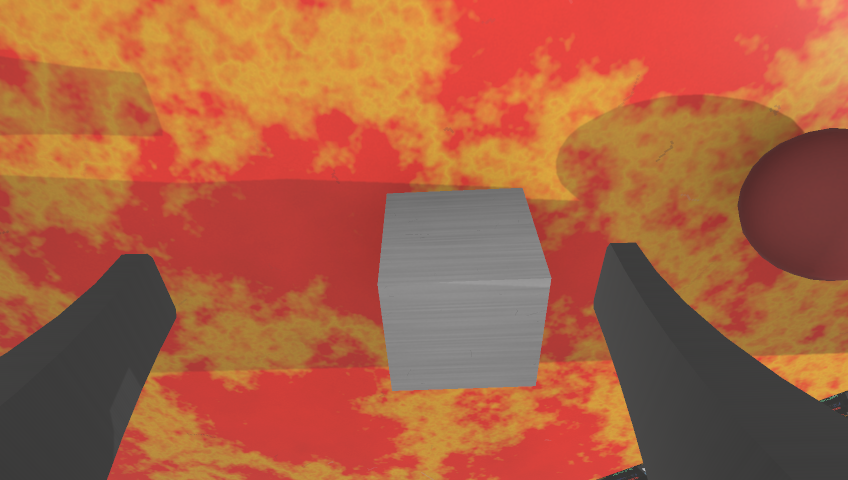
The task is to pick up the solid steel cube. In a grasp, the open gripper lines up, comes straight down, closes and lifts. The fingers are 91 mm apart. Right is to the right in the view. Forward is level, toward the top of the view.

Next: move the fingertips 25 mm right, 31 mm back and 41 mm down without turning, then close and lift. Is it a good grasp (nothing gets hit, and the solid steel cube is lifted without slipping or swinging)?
Yes

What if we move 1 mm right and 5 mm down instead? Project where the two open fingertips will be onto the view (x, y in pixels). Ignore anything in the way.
[179, 267] and [597, 258]

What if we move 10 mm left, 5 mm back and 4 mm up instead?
[113, 314] and [550, 304]

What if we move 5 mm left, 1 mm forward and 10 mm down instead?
[159, 250] and [565, 241]

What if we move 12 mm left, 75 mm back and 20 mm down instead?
[225, 410] and [498, 405]

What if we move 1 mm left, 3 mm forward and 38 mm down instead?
[216, 180] and [557, 172]

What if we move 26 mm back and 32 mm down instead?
[237, 276] and [548, 269]
